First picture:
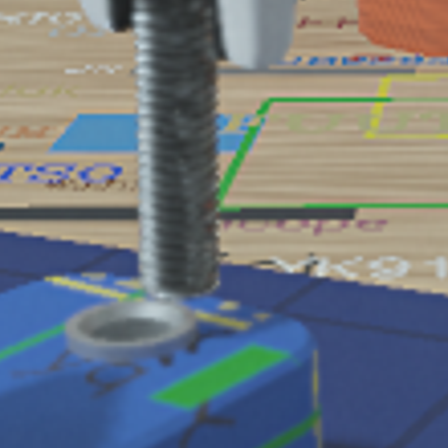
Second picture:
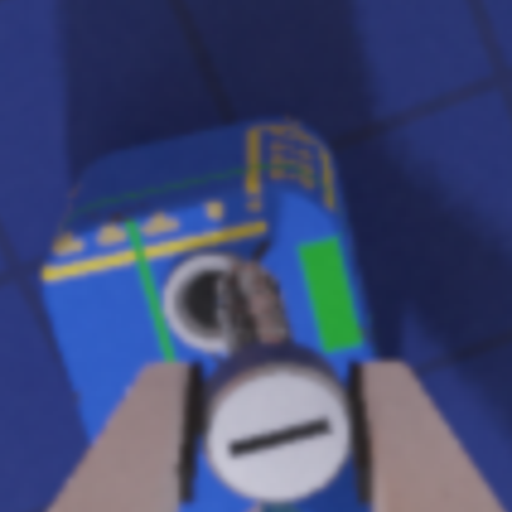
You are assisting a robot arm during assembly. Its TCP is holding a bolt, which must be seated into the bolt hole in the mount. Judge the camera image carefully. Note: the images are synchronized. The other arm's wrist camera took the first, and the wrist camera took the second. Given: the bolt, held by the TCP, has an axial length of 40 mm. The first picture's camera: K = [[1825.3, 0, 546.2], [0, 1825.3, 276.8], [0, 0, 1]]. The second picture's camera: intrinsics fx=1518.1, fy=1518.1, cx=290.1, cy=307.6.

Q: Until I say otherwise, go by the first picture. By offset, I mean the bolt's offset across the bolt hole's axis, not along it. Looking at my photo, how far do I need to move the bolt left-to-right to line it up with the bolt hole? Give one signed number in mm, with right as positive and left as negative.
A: -5.0 mm
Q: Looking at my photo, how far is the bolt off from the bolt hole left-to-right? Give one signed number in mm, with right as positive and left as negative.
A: +5.0 mm
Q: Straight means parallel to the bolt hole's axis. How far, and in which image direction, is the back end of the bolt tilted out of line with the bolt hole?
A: 3° to the right
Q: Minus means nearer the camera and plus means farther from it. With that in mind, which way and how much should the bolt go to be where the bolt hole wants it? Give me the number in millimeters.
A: +1.8 mm
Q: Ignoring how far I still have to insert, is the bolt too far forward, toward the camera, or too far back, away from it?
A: It's too far forward.
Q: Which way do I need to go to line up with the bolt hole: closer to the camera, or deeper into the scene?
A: Deeper into the scene.
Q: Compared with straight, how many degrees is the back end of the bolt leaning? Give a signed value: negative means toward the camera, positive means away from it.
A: -4°
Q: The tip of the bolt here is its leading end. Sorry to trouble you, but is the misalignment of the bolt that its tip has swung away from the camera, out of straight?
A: Yes
